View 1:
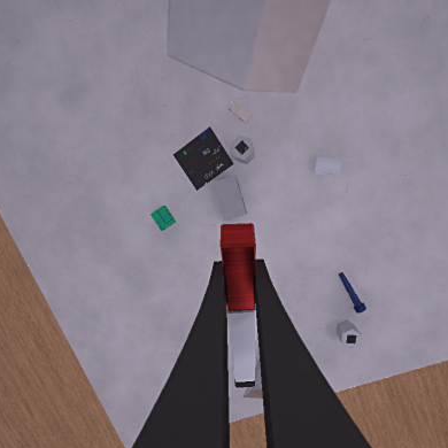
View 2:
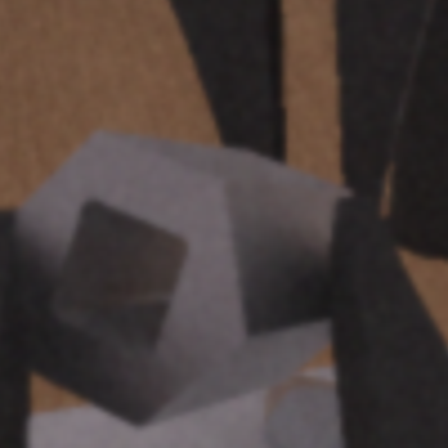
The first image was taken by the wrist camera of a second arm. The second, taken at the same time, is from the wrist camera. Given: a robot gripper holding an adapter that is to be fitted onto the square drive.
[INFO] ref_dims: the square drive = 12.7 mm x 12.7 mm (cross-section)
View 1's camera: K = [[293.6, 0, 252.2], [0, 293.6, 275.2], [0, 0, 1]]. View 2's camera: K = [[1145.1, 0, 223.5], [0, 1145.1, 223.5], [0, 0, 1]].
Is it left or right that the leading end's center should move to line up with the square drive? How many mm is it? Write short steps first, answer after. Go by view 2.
Leading end at x=265, y=265, square drive at x=305, y=293
Gap along the axis ≈ 53.1 mm
Pushed straight on, it lands at x=301, y=262
Its miss has a component of 4.3 px left
Scale that way ≈ 5.66 px/mm
Offset = 4.3 / 5.66 = 0.8 mm
=> Right, 0.8 mm
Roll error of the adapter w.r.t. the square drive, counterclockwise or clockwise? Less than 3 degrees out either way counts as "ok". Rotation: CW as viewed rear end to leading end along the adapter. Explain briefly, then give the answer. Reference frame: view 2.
Across its leading end, its midline runs from x=233, y=358 to x=299, y=170
Matched to the square drive, that would run from x=270, y=367 to x=261, y=164
So it's rolled about 23° clockwise
=> Clockwise
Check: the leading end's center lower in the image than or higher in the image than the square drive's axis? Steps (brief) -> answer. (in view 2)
Leading end at x=265, y=265, square drive at x=305, y=293
Gap along the axis ≈ 53.1 mm
Pushed straight on, it lands at x=301, y=262
Its miss has a component of 31.0 px up in the image
Scale that way ≈ 5.67 px/mm
Offset = 31.0 / 5.67 = 5.5 mm
=> Higher
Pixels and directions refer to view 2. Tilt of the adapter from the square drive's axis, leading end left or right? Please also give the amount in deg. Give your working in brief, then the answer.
Leading end at x=265, y=265
30 mm back along its center line: x=154, y=275
If it were straight, that would be at x=231, y=269
The difference has a component of 79.8 px left
At about 9.27 px/mm, that's 79.8 / 9.27 = 8.6 mm
Its rear end leans asin(8.6 / 30) = 17° that way, so its leading end points right
=> Right, 17 degrees
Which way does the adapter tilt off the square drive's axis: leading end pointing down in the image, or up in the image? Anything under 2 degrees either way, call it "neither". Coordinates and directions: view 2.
neither
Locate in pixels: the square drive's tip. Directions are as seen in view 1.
x=237, y=233
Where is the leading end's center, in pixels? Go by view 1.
x=231, y=63
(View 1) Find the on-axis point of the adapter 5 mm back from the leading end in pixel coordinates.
x=237, y=34
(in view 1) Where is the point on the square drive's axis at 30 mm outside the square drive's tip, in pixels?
x=233, y=154
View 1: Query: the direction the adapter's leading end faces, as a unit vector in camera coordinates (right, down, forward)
[-0.29, 0.64, 0.72]
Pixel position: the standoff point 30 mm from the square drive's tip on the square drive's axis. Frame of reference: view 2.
x=289, y=300
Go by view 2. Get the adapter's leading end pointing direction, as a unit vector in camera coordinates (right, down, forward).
[0.43, 0.00, 0.90]
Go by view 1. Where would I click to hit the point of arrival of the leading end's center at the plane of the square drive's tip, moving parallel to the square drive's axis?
x=239, y=243
